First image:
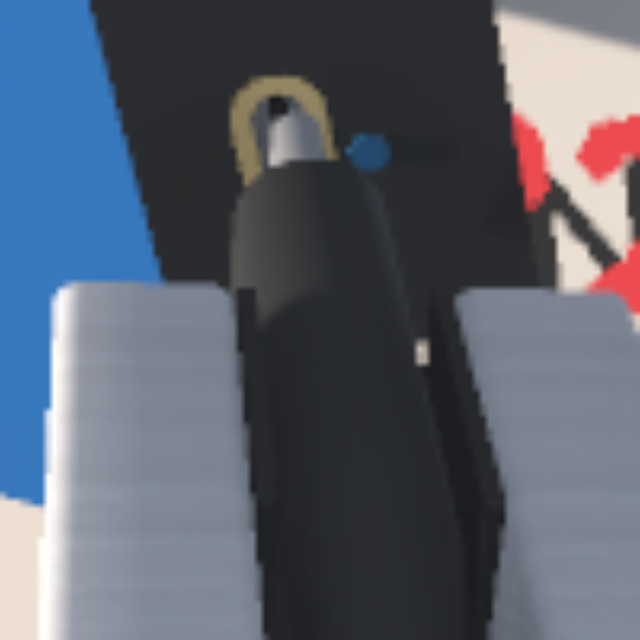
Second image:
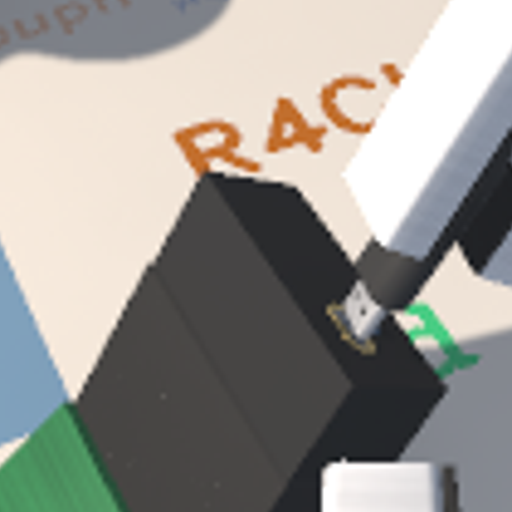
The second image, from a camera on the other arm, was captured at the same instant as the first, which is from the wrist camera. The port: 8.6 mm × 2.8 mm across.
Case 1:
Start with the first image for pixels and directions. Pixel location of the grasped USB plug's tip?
[292, 179]
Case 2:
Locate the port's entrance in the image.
[288, 166]
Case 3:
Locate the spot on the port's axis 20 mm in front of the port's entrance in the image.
[322, 392]
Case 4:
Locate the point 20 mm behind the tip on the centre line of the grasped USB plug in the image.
[332, 425]
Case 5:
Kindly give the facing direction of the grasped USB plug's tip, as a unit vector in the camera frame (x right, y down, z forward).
[-0.02, -0.51, 0.86]
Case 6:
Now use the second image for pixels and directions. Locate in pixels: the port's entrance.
[350, 328]
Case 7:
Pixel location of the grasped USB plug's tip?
[355, 321]
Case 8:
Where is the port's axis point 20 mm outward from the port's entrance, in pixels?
[419, 222]
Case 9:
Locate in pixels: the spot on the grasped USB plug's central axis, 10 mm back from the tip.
[390, 271]
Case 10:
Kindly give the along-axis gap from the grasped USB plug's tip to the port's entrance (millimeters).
1
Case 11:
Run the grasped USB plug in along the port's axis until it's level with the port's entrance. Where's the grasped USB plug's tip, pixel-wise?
[351, 328]
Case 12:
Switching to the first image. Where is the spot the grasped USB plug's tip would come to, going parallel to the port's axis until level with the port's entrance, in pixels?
[290, 166]
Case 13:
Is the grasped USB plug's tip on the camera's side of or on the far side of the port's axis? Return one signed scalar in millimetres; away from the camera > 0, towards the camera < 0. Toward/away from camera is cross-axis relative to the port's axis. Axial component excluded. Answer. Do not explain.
0
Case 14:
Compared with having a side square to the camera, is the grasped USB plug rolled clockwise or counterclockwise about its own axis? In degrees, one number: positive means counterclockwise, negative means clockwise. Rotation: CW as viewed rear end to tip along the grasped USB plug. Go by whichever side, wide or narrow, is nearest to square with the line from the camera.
-11
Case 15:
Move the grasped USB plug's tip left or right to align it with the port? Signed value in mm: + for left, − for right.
0
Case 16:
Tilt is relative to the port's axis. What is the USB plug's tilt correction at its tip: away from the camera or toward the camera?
The tip needs 2° away from the camera.
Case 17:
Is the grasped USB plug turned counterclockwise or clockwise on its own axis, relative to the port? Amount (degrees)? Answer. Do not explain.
14° clockwise
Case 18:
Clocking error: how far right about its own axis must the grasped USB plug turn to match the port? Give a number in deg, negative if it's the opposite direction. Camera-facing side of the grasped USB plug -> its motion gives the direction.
-14
